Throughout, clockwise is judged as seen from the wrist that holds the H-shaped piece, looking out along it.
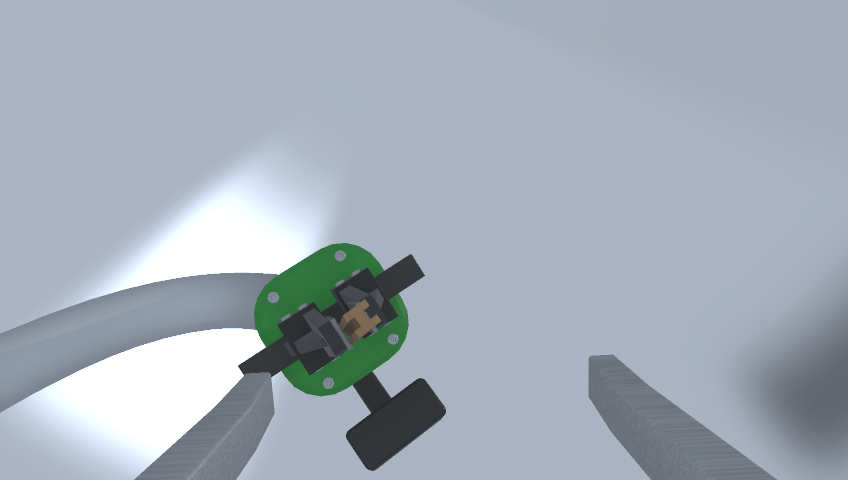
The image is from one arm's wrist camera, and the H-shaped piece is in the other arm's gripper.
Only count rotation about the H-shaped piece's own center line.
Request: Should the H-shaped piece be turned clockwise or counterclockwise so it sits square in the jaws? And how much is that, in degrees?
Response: 4 degrees counterclockwise
